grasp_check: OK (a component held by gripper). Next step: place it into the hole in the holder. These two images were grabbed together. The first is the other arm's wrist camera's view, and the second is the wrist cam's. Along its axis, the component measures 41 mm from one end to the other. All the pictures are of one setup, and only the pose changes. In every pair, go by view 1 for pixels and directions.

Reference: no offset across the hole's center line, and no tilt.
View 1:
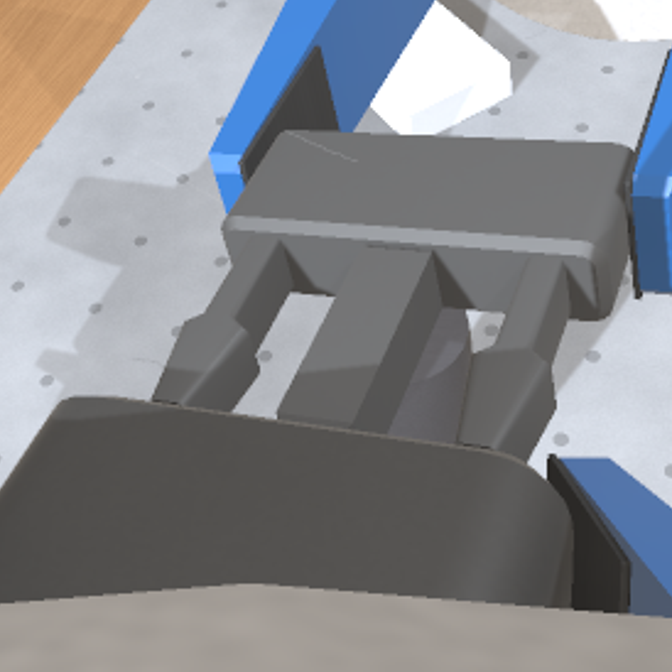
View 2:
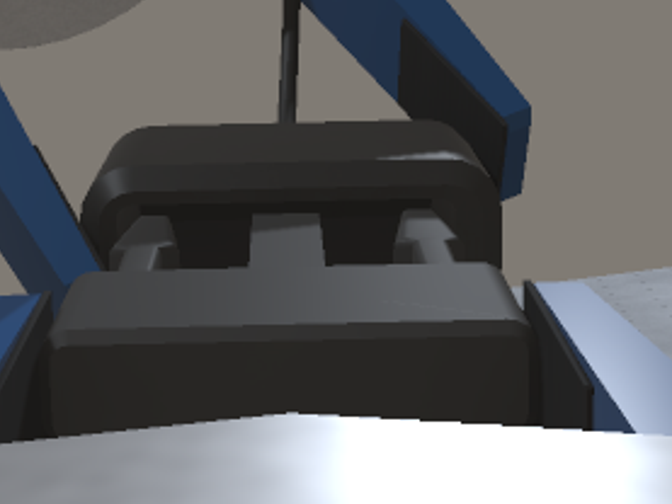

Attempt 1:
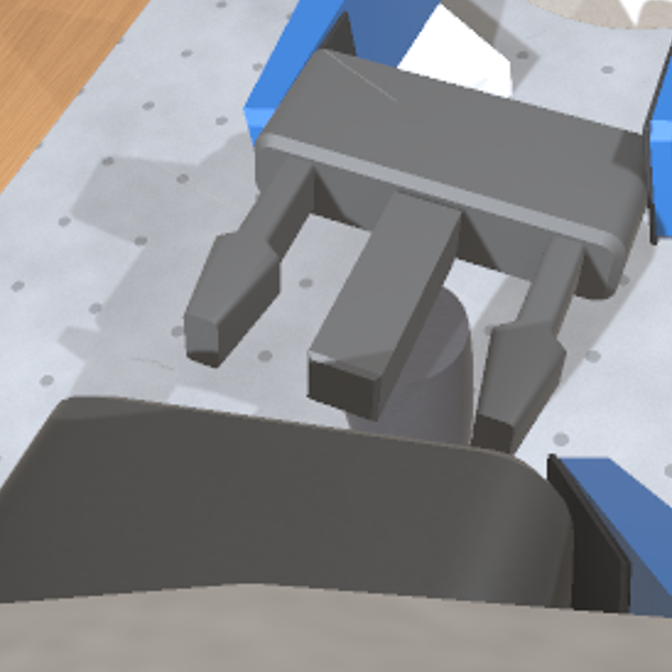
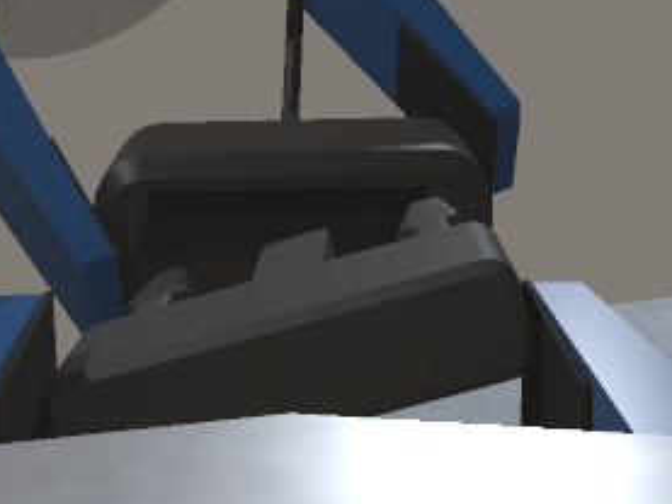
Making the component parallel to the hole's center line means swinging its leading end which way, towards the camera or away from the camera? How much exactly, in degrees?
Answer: 4 degrees towards
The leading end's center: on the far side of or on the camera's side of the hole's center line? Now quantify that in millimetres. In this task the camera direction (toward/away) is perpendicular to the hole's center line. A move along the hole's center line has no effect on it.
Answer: 2.6 mm to the far side
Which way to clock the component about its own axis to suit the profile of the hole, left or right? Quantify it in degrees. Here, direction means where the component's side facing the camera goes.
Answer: 15 degrees left
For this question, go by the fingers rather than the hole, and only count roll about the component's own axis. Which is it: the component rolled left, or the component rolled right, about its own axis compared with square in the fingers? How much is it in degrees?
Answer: 15 degrees right
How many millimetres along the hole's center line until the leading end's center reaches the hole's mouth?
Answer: 11.2 mm

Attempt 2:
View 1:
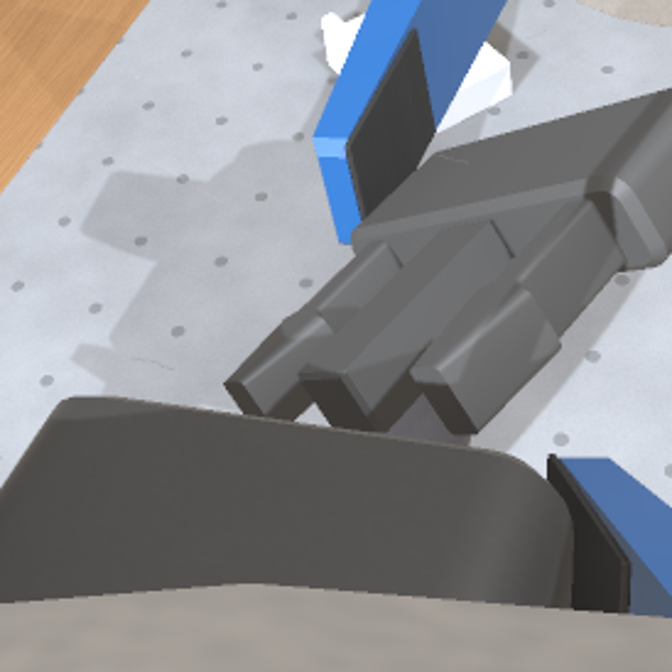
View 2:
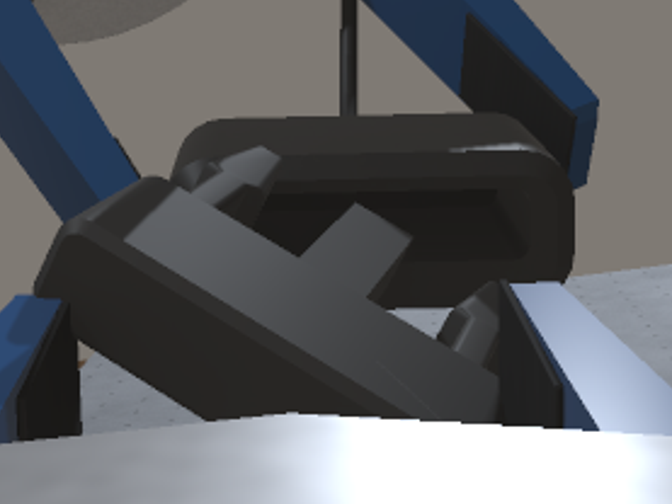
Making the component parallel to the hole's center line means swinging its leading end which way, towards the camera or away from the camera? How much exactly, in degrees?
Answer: 9 degrees towards
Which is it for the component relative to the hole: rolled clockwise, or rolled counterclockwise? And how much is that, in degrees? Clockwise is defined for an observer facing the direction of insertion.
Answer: 28 degrees clockwise
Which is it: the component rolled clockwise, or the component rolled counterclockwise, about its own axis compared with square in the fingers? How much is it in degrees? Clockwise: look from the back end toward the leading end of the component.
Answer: 28 degrees clockwise
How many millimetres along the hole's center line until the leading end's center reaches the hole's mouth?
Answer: 7.4 mm

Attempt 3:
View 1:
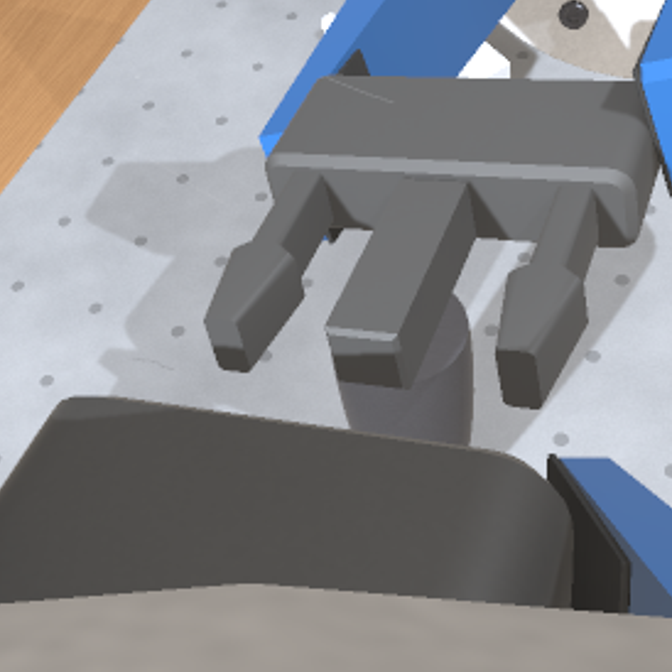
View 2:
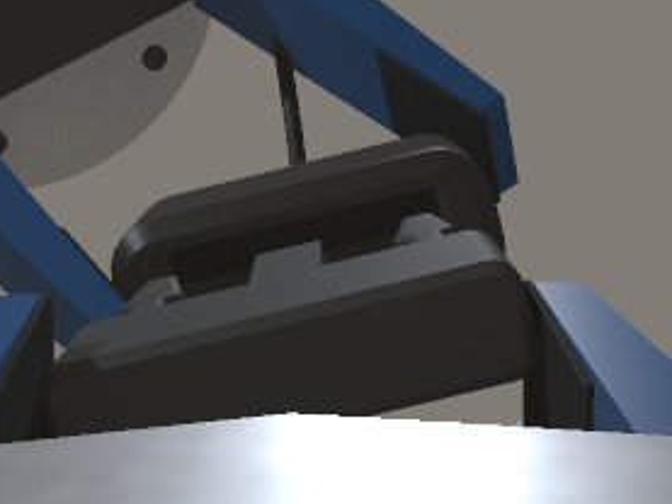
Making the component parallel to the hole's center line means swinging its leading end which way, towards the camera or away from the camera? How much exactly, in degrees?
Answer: 0 degrees
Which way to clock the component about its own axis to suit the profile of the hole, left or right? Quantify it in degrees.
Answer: 0 degrees
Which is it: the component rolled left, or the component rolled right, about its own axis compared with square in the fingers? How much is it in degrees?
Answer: 13 degrees right
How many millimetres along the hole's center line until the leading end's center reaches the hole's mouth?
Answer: 13.4 mm

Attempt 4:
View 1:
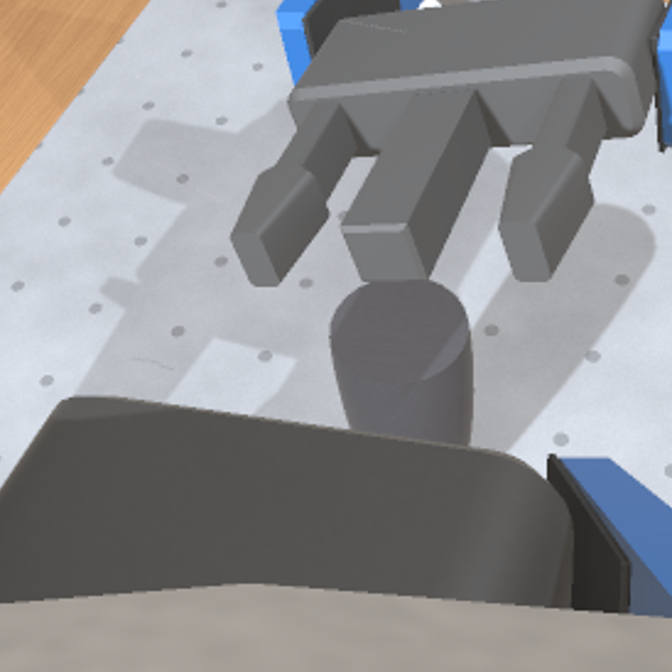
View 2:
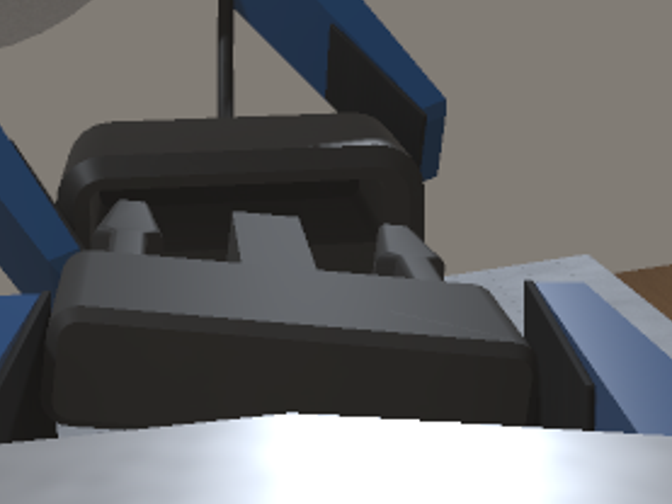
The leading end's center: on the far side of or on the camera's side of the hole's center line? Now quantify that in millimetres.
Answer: 2.3 mm to the camera's side
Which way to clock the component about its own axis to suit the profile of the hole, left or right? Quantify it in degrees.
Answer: 8 degrees right
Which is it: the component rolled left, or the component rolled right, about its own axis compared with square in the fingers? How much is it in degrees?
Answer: 8 degrees left
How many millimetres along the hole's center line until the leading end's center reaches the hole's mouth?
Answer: 24.4 mm
